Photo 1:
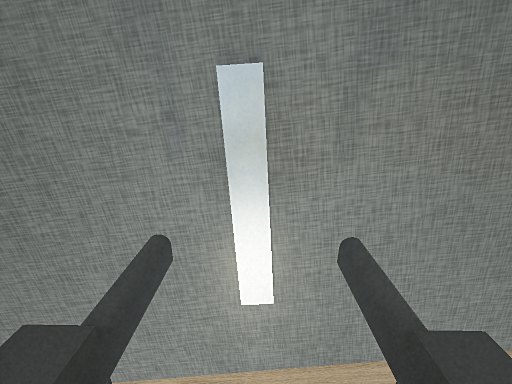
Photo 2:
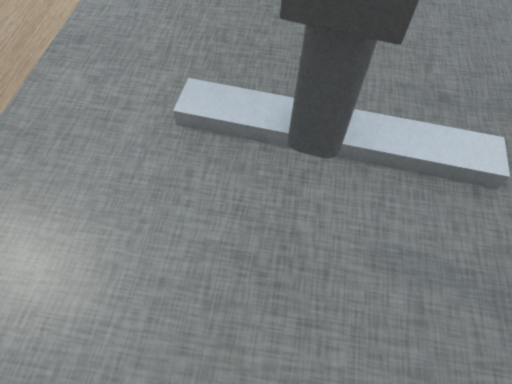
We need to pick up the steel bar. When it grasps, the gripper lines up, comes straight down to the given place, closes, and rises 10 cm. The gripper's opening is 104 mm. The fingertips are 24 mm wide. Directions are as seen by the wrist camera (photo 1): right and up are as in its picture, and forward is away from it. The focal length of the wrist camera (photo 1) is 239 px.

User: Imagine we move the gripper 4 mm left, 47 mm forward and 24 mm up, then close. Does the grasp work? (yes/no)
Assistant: yes

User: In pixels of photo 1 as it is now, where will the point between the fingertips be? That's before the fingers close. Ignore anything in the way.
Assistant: (250, 207)

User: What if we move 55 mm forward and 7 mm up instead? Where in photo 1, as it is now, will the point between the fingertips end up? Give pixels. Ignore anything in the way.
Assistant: (255, 227)

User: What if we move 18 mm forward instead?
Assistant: (255, 244)
